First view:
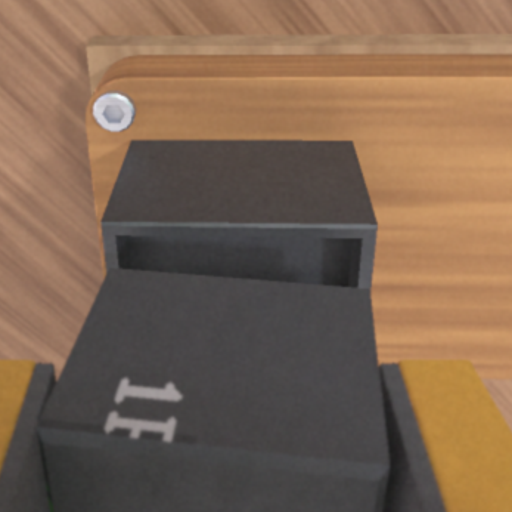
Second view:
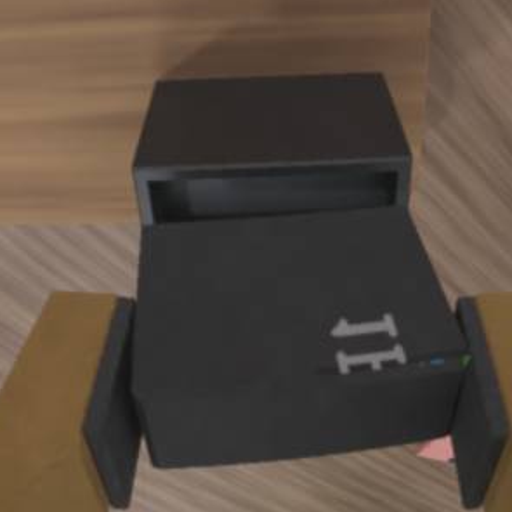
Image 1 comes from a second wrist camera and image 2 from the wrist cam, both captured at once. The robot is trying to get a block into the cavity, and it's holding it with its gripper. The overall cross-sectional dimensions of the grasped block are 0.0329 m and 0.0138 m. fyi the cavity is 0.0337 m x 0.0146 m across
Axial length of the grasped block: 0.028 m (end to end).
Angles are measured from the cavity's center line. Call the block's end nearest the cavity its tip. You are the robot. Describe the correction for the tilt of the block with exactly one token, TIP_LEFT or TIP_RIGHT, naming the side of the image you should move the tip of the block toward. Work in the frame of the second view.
TIP_RIGHT
